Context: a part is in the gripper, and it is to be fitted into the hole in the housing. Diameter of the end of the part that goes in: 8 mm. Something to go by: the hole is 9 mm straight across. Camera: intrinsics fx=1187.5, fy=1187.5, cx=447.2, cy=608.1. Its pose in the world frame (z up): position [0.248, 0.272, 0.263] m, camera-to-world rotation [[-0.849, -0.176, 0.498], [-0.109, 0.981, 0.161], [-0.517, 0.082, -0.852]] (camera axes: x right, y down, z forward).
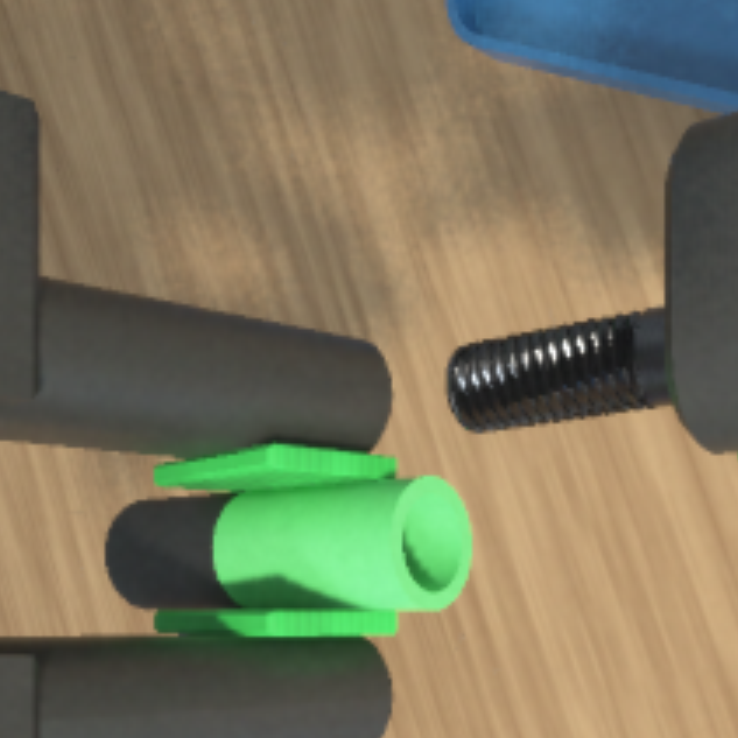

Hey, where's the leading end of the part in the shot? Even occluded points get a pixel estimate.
(469, 389)
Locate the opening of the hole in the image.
(433, 543)
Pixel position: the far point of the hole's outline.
(461, 538)
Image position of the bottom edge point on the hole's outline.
(437, 592)
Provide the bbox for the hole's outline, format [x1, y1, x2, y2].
[402, 493, 461, 592]
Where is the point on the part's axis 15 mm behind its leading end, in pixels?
(622, 363)
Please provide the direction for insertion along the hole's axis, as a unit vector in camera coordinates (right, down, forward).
[-0.80, 0.00, 0.60]
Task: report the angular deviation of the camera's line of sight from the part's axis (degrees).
56 degrees
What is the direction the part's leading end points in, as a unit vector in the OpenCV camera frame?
[-0.81, 0.03, 0.59]
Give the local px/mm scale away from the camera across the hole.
6.7
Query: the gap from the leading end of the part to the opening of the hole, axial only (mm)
4.5 mm
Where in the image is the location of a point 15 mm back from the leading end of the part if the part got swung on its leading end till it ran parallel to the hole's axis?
(621, 369)
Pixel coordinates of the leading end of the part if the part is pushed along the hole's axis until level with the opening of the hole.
(428, 395)
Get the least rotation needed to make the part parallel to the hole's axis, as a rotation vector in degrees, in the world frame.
[0, 1, -2]
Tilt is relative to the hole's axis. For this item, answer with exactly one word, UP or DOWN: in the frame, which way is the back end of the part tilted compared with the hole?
UP
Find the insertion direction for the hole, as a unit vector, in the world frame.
[0.98, 0.18, -0.09]
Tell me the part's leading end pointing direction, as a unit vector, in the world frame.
[0.97, 0.21, -0.08]
